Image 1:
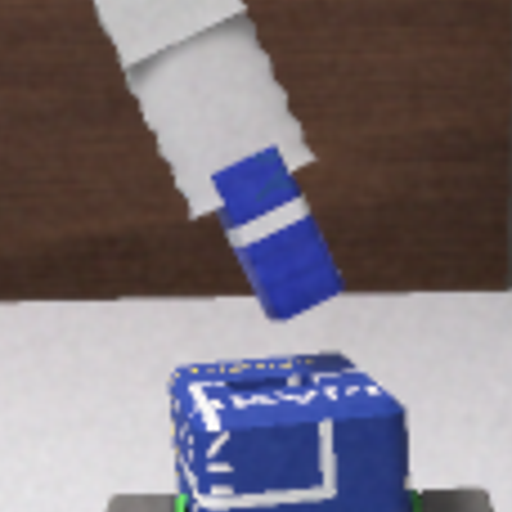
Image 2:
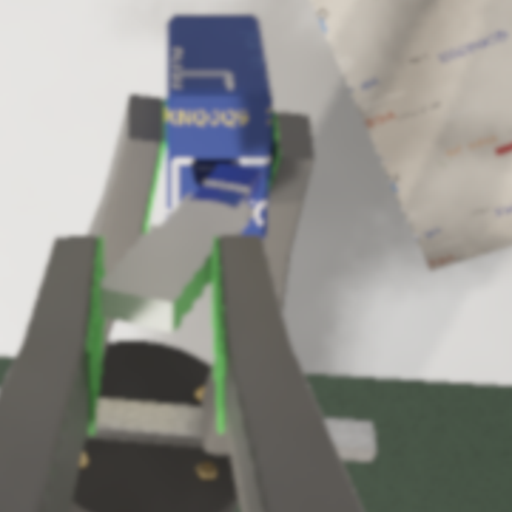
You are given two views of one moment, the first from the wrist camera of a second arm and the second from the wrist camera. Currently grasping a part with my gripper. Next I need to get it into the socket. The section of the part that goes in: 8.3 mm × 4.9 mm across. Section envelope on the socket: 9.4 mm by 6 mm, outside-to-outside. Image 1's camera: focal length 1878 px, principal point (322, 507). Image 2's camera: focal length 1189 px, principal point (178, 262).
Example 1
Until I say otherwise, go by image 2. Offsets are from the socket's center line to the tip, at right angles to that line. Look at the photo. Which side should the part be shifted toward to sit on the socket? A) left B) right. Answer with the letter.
A
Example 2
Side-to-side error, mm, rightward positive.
4.6 mm
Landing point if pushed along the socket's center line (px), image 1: (314, 374)
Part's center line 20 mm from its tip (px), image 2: (203, 225)
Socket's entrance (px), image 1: (273, 382)
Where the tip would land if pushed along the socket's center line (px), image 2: (239, 160)
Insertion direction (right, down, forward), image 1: [0.06, 0.97, 0.23]
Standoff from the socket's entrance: 6.9 mm
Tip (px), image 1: (309, 305)
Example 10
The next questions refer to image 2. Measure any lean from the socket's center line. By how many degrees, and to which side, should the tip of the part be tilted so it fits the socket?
21° to the left
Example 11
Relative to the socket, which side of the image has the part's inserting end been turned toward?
Right
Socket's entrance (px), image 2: (215, 172)
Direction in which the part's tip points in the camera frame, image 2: [0.36, -0.46, 0.81]
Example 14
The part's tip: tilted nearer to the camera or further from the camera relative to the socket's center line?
Further
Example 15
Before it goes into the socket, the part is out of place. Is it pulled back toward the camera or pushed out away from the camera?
Pulled back
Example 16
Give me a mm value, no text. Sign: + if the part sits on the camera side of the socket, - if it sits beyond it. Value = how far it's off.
2.1
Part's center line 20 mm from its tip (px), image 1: (219, 115)
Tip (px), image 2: (241, 178)
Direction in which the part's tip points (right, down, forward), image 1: [0.43, 0.88, 0.22]
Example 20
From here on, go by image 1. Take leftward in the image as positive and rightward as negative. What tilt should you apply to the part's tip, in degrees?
22°
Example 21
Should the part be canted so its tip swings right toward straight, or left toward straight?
Left
